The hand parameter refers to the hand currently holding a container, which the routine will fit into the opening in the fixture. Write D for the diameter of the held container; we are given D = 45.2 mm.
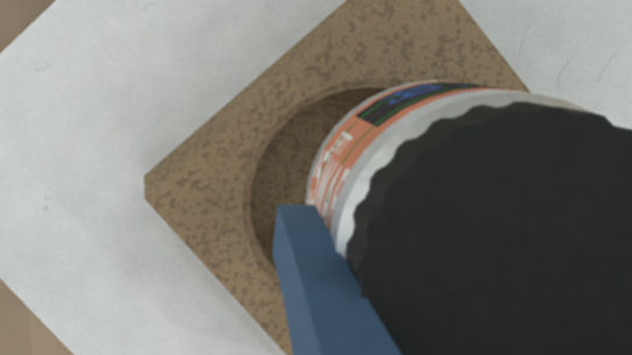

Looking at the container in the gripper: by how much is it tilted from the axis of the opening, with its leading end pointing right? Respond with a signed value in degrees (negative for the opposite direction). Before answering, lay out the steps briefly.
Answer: Leading end at (424, 198)
50 mm back along its center line: (503, 256)
If it were straight, that would be at (530, 281)
The difference has a component of 29.3 px left
At about 7.27 px/mm, that's 29.3 / 7.27 = 4.0 mm
Its tail end leans asin(4.0 / 50) = 5° that way, so its leading end points right
Final answer: 5
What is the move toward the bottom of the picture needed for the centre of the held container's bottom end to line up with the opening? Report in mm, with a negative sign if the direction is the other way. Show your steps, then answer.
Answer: Leading end at (424, 198), opening at (365, 202)
Gap along the axis ≈ 17.4 mm
Pushed straight in, it lands at (399, 179)
Its miss has a component of 23.0 px toward the top of the picture
Scale that way ≈ 4.64 px/mm
Offset = 23.0 / 4.64 = 5.0 mm
Final answer: 5.0
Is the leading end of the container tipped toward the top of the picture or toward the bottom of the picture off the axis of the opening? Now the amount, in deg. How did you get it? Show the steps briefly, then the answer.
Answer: Leading end at (424, 198)
50 mm back along its center line: (503, 256)
If it were straight, that would be at (530, 281)
The difference has a component of 24.3 px toward the top of the picture
At about 6.85 px/mm, that's 24.3 / 6.85 = 3.5 mm
Its tail end leans asin(3.5 / 50) = 4° that way, so its leading end points toward the bottom of the picture
Final answer: 4 degrees down
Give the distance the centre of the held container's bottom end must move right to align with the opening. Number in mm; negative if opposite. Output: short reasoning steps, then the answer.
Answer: Leading end at (424, 198), opening at (365, 202)
Gap along the axis ≈ 17.4 mm
Pushed straight in, it lands at (399, 179)
Its miss has a component of 32.5 px right
Scale that way ≈ 4.79 px/mm
Offset = 32.5 / 4.79 = 6.8 mm
Final answer: -6.8
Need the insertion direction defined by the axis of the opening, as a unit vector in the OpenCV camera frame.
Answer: [0.05, -0.28, 0.96]
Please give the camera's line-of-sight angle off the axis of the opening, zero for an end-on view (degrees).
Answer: 19
